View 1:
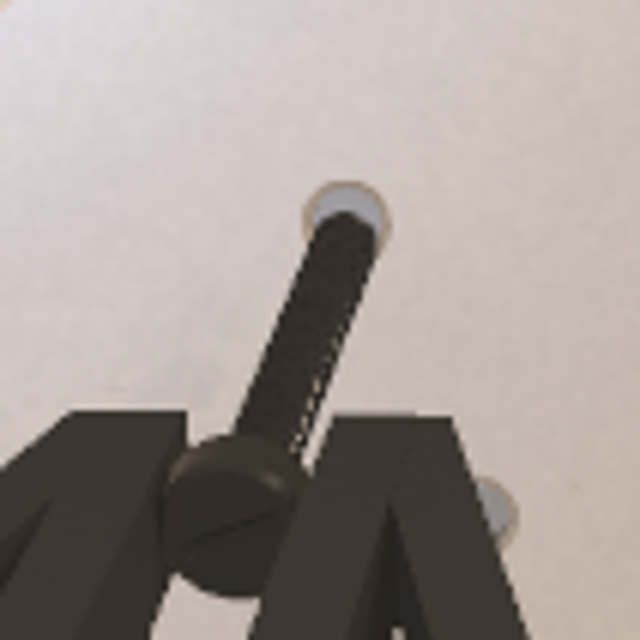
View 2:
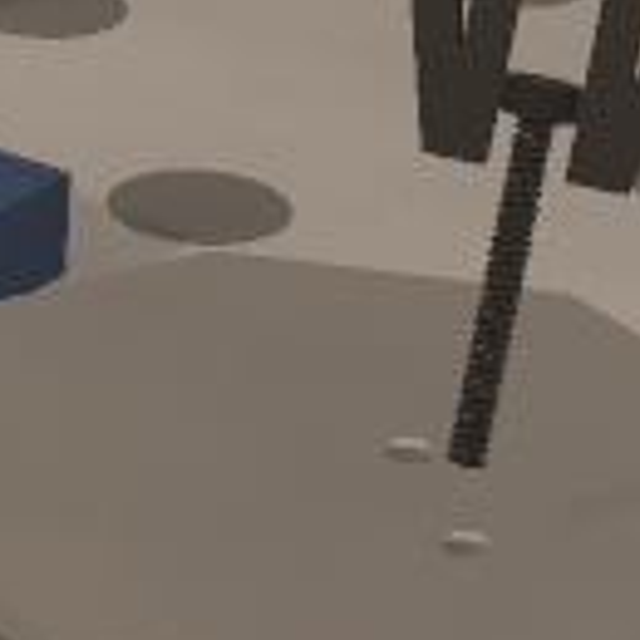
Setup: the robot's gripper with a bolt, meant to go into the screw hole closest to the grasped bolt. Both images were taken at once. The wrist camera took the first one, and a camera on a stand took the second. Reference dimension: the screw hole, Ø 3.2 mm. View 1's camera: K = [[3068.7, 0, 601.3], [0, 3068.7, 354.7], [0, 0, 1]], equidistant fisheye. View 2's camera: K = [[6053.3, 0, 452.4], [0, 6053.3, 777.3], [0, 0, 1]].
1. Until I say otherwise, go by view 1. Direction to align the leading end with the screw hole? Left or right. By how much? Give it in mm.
0 mm
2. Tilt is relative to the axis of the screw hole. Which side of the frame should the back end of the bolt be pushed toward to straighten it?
Right
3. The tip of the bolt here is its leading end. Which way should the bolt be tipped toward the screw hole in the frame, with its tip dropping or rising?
dropping
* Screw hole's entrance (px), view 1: (346, 224)
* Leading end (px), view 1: (346, 241)
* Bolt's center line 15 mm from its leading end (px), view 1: (288, 387)
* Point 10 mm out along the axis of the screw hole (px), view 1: (329, 254)
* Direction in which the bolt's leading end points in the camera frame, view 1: [0.08, -0.42, 0.91]
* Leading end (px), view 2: (465, 463)
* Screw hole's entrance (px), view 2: (465, 543)
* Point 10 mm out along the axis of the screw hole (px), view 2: (476, 415)
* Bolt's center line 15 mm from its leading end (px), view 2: (508, 254)
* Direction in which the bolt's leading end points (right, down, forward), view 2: [-0.20, 0.95, 0.24]
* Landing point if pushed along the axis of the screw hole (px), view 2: (458, 543)
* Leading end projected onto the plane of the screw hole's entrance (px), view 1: (356, 223)
